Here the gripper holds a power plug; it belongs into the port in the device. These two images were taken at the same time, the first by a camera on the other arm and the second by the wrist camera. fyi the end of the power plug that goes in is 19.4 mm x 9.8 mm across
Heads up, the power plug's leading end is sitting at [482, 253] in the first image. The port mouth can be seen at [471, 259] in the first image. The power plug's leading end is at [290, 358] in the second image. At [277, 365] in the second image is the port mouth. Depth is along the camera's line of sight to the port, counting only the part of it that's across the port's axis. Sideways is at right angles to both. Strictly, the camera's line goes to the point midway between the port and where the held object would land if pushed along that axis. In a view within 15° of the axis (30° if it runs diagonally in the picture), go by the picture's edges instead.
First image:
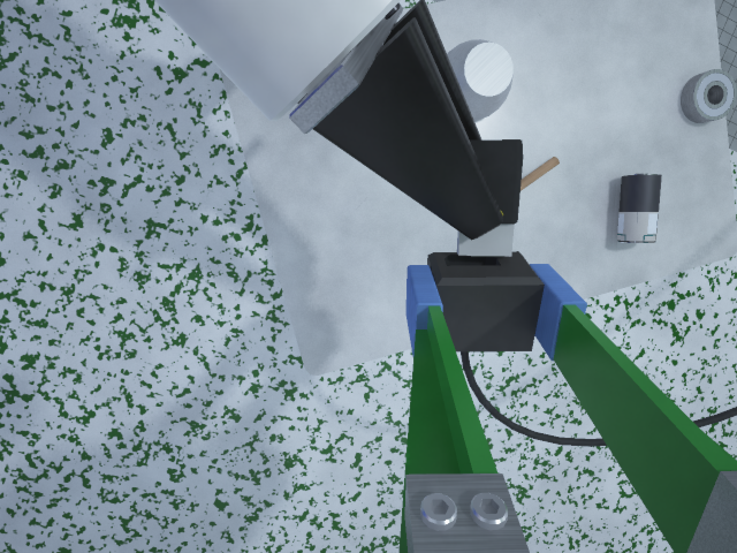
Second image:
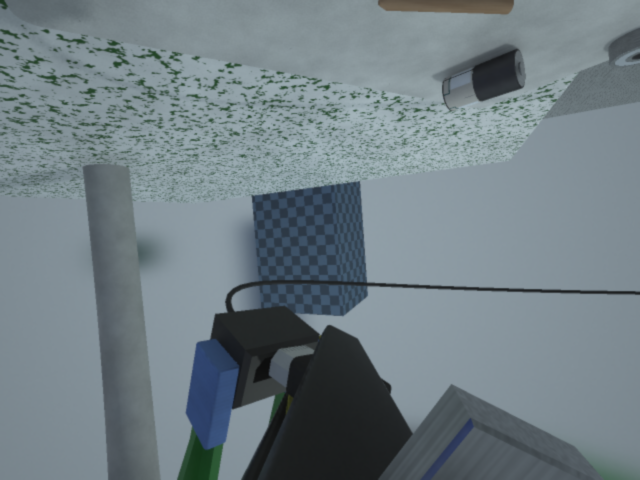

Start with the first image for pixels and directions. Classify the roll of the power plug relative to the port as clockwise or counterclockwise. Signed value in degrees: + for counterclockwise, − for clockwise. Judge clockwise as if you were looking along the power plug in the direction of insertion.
-4
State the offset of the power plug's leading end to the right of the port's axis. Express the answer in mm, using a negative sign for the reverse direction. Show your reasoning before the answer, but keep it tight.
Tip at [482, 253], port at [471, 259]
Gap along the axis ≈ 1.2 mm
Pushed straight in, it lands at [482, 256]
Its miss has a component of 10.9 px right
Scale that way ≈ 2.7 px/mm
Offset = 10.9 / 2.7 = 4.0 mm
Final answer: 4.0
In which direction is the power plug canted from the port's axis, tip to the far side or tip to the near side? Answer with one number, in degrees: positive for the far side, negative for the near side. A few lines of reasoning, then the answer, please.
Tip at [482, 253]
30 mm back along its center line: [488, 173]
If it were straight, that would be at [491, 175]
The difference has a component of 4.2 px to the far side
At about 0.69 px/mm, that's 4.2 / 0.69 = 6.1 mm
Its rear end leans asin(6.1 / 30) = 12° that way, so its tip points to the near side
Final answer: -12
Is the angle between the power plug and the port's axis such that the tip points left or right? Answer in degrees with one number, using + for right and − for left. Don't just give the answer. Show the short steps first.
Tip at [482, 253]
30 mm back along its center line: [488, 173]
If it were straight, that would be at [491, 175]
The difference has a component of 3.8 px left
At about 2.87 px/mm, that's 3.8 / 2.87 = 1.3 mm
Its rear end leans asin(1.3 / 30) = 2° that way, so its tip points right
Final answer: 2
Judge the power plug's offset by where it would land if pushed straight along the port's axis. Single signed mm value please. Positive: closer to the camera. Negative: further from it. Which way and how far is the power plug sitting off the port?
-4.0
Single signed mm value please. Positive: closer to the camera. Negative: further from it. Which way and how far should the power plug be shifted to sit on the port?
4.0
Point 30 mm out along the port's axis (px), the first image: [479, 181]
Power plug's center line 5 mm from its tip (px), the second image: [297, 363]
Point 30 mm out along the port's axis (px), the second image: [325, 418]
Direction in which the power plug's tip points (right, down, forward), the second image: [-0.68, -0.10, 0.73]
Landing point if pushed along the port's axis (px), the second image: [288, 357]
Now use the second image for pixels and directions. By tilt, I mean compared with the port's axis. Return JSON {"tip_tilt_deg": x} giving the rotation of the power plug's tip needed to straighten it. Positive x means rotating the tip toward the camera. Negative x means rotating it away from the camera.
{"tip_tilt_deg": 8}
